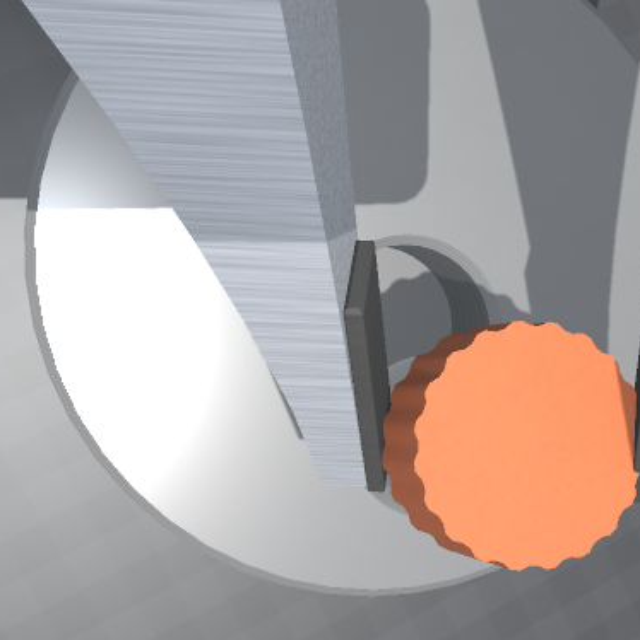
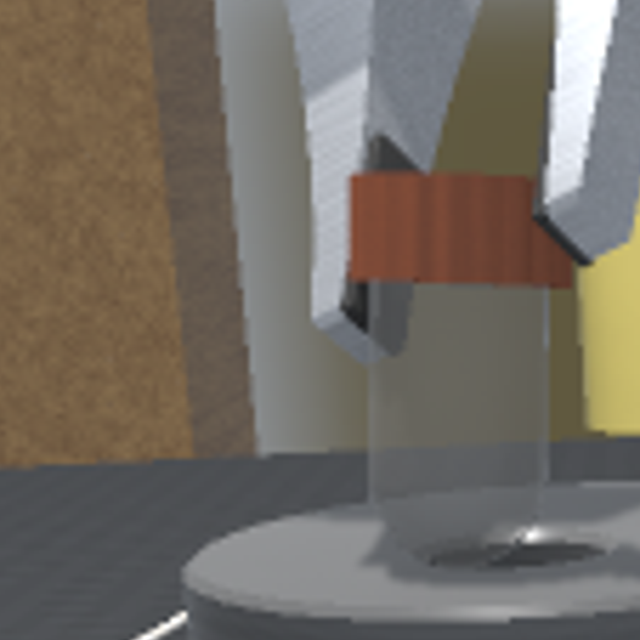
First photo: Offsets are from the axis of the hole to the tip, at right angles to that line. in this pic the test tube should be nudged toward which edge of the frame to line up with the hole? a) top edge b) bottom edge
a
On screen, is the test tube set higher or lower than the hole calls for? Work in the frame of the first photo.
lower
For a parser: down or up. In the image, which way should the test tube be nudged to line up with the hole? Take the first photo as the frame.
up
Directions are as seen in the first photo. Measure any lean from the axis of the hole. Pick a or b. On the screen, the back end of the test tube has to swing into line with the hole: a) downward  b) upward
a
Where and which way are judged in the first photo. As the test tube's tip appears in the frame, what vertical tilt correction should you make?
Tip tilted up
